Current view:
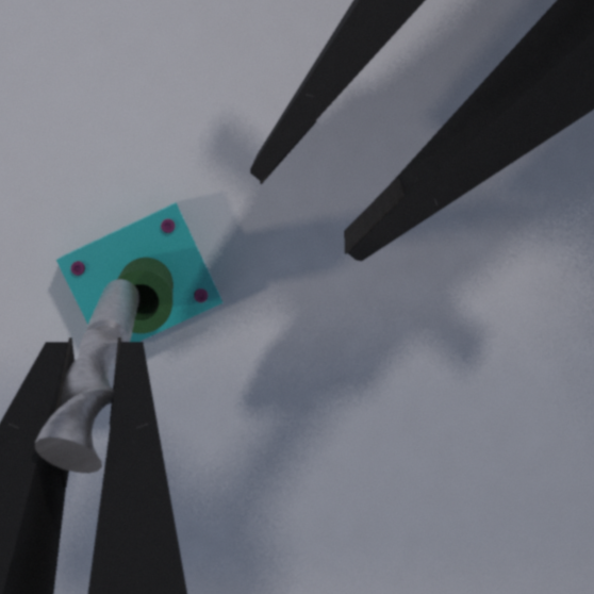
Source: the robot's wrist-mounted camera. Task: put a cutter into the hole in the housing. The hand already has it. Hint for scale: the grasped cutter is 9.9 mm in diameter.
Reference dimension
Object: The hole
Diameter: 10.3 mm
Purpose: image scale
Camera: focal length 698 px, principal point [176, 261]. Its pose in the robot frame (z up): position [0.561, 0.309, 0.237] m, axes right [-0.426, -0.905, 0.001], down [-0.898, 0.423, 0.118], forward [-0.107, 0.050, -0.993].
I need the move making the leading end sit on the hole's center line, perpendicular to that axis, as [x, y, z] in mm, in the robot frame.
[-4.4, -3.5, 0.0]
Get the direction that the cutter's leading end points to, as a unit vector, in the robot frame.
[0.07, -0.03, -1.00]
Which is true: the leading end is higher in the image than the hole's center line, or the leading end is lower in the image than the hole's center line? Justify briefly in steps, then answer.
Leading end at [120, 296], hole at [140, 302]
Gap along the axis ≈ 5.4 mm
Pushed straight in, it lands at [122, 293]
Its miss has a component of 8.9 px toward the top of the picture
Scale that way ≈ 3.55 px/mm
Offset = 8.9 / 3.55 = 2.5 mm
Answer: higher
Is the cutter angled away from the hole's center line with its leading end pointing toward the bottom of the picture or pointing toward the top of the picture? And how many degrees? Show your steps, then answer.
Leading end at [120, 296]
50 mm back along its center line: [101, 356]
If it were straight, that would be at [101, 338]
The difference has a component of 17.7 px toward the bottom of the picture
At about 4.91 px/mm, that's 17.7 / 4.91 = 3.6 mm
Its rear end leans asin(3.6 / 50) = 4° that way, so its leading end points toward the top of the picture
Answer: up, 4 degrees
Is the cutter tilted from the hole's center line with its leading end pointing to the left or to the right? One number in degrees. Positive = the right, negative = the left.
0
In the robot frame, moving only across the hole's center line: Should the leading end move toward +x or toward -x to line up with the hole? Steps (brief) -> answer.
Move to the right ≈ 5.1 mm, along [-0.43, -0.90, 0.00]
Move toward the bottom of the picture ≈ 2.5 mm, along [-0.90, 0.43, 0.00]
x: 5.1 × -0.43 + 2.5 × -0.9 = -4.4 mm
Answer: -x
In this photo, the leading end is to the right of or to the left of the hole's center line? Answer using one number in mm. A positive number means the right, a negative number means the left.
-5.1
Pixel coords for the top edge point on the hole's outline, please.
[140, 283]
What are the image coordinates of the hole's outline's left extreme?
[122, 302]
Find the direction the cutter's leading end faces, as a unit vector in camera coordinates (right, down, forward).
[0.00, -0.19, 0.98]
